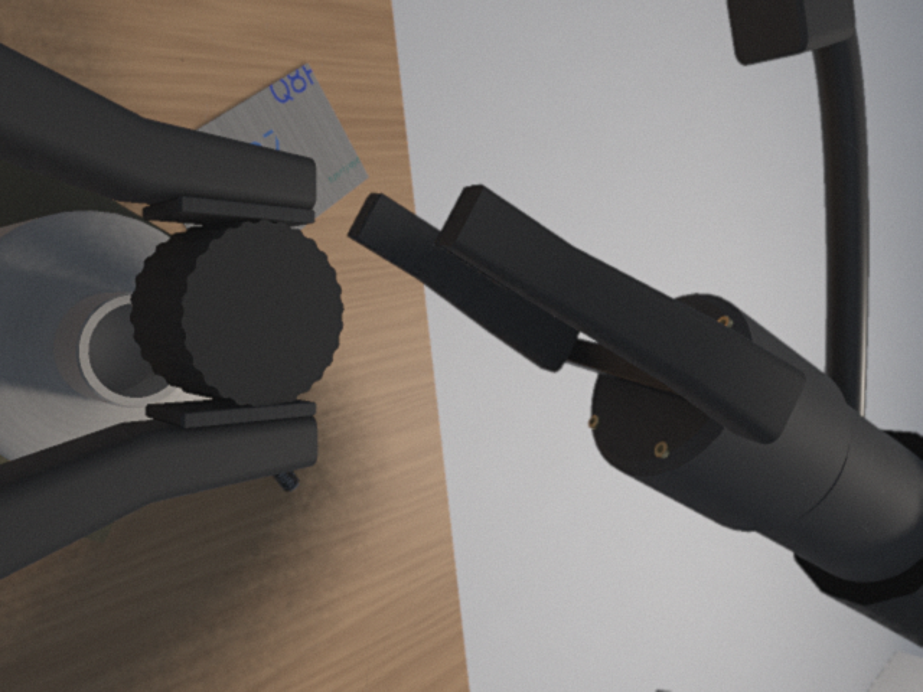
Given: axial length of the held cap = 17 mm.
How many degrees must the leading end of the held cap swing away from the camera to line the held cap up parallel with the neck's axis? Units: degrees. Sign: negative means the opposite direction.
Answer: 4
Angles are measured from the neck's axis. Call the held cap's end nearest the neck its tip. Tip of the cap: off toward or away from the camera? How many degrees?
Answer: Toward, 4°
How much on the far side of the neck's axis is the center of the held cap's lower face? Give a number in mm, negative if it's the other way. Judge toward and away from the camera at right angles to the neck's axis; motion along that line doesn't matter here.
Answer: -4.8
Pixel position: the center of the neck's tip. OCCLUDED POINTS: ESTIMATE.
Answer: [138, 350]
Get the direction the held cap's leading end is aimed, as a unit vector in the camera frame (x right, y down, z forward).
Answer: [-0.74, -0.07, 0.67]
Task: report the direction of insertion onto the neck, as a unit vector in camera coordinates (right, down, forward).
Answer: [-0.69, -0.04, 0.72]
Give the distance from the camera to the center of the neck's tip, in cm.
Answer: 18.0 cm
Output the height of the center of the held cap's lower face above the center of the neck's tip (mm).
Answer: 44.4 mm
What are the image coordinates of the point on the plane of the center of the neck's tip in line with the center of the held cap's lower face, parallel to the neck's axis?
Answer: [119, 308]
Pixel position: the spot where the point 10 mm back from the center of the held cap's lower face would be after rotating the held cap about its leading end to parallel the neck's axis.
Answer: [243, 311]
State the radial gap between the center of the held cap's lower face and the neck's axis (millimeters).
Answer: 9.9 mm
